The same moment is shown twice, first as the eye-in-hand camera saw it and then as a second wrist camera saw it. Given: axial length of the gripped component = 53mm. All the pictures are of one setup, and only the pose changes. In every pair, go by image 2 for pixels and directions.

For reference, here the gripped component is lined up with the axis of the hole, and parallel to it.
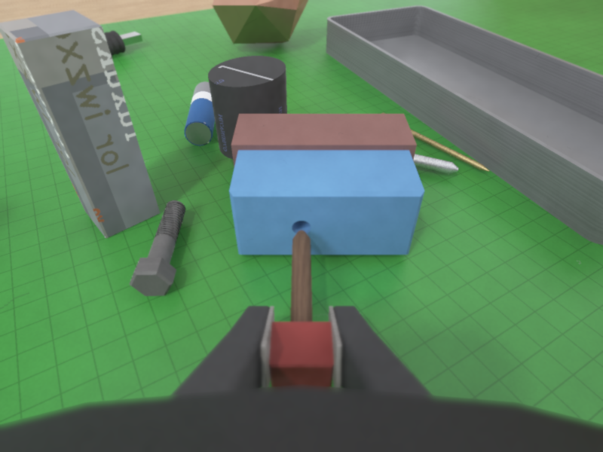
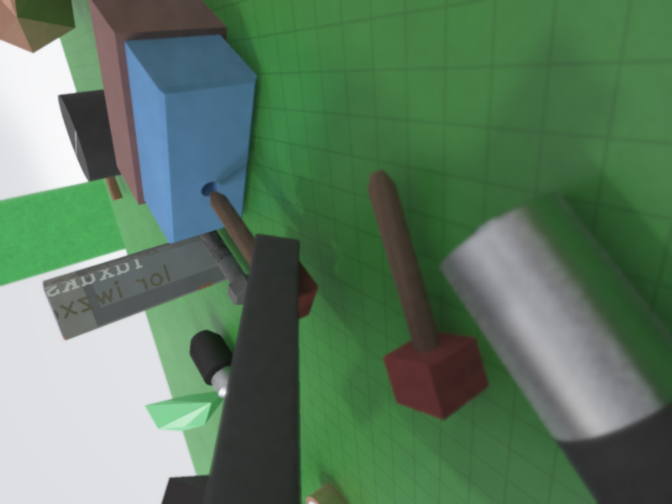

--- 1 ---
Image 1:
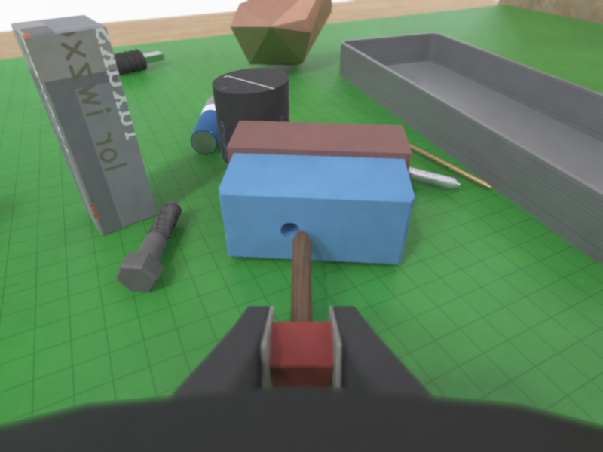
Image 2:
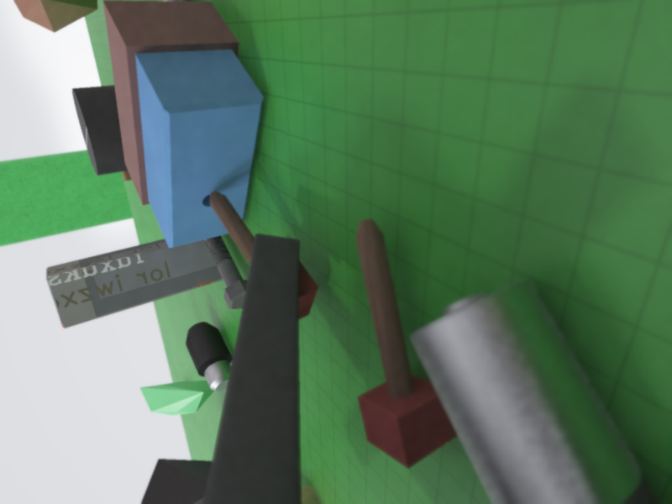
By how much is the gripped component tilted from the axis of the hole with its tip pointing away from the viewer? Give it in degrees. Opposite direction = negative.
2
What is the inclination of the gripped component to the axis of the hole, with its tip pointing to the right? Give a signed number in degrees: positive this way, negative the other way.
-5
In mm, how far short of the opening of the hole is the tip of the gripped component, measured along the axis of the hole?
1.0 mm

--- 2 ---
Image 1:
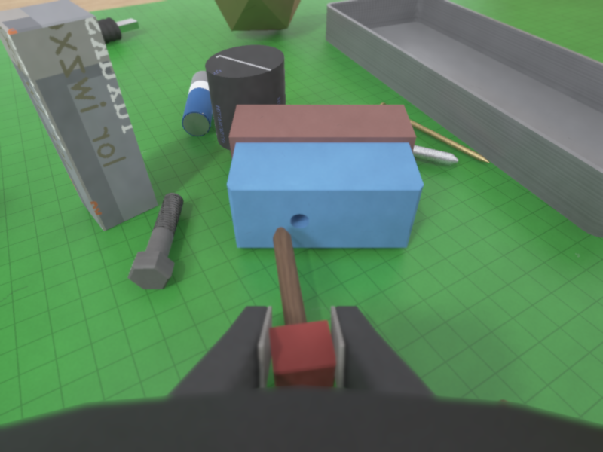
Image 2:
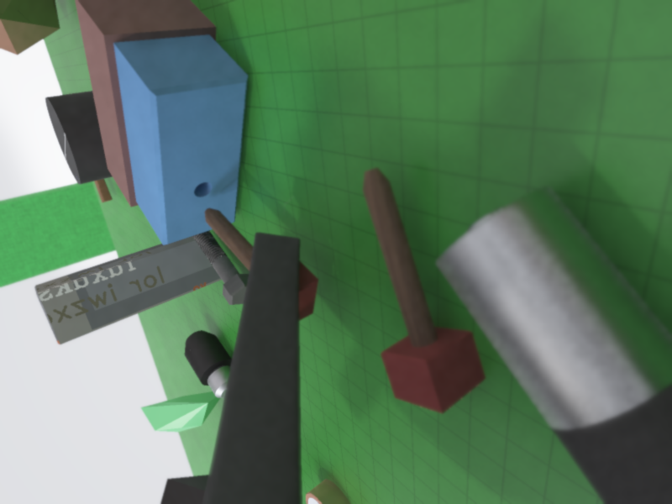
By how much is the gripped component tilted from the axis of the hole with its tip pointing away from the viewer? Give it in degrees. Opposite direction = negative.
7
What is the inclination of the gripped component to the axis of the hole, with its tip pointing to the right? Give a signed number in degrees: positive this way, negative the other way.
-5
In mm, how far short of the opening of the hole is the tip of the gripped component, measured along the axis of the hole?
4.5 mm
